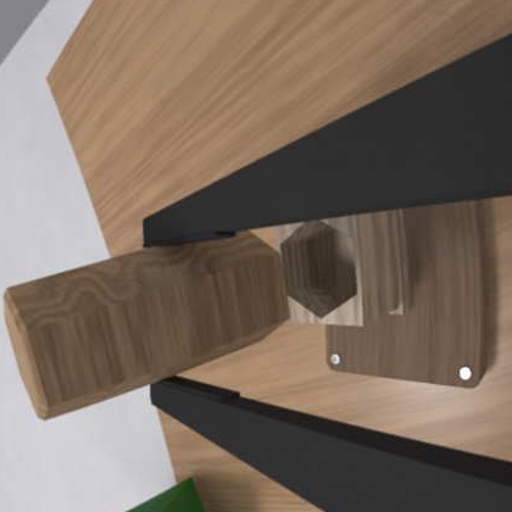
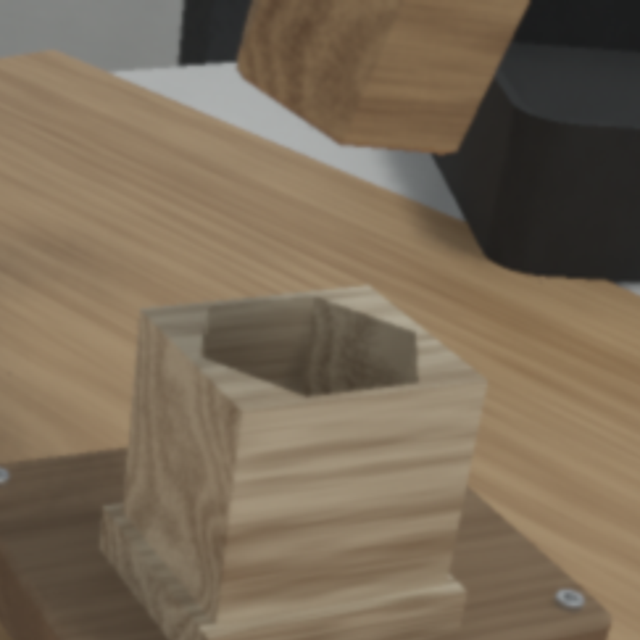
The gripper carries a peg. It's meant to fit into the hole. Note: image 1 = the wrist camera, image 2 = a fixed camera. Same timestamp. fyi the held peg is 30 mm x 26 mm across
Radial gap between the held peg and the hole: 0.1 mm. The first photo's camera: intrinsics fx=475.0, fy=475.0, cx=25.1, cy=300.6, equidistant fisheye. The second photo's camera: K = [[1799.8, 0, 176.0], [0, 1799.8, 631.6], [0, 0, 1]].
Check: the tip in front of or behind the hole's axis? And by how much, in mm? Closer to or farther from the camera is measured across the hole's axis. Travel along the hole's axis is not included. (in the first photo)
behind, 0.1 mm

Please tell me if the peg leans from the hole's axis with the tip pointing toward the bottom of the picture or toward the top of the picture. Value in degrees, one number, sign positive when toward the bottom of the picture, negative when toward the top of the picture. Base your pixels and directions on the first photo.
-5

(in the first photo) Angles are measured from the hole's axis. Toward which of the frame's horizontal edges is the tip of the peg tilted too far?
Toward the top edge

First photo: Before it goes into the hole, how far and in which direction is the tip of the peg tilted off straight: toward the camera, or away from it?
16° toward the camera

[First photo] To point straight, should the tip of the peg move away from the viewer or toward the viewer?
away
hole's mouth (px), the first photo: (317, 267)
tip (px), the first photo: (255, 281)
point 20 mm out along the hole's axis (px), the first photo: (280, 276)
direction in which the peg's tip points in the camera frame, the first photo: [0.95, -0.28, 0.14]
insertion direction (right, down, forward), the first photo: [0.90, -0.16, 0.40]
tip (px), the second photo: (346, 89)
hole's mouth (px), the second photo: (310, 343)
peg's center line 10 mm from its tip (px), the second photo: (381, 8)
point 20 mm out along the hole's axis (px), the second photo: (333, 185)
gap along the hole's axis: 31.3 mm
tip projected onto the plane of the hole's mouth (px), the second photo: (310, 344)
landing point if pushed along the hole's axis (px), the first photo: (317, 267)
